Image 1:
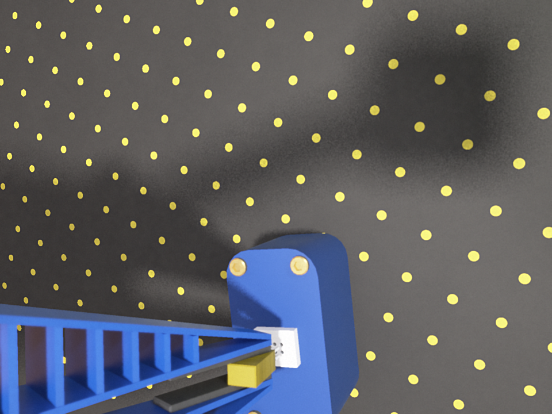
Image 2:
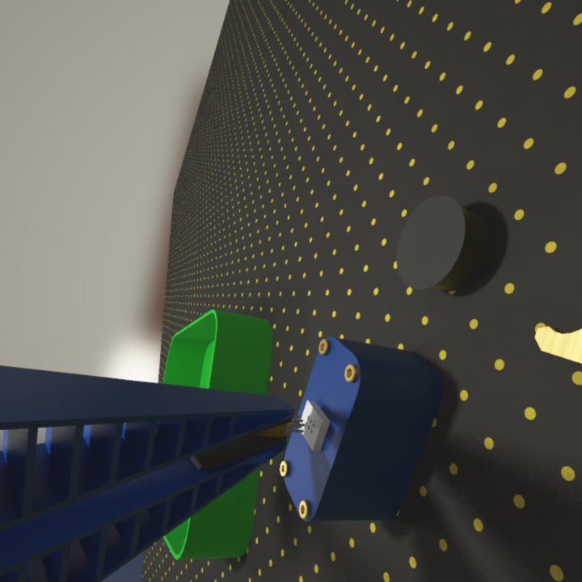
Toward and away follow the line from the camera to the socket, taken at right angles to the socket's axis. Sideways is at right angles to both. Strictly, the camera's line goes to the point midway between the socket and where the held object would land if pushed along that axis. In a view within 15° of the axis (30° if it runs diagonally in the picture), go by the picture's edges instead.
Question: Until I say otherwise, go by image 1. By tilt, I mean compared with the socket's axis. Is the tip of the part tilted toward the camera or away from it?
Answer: away
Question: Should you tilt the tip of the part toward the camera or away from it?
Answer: toward
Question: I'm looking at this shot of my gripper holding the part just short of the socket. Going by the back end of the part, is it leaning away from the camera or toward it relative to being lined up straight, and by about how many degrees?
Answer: Toward the camera, 7°
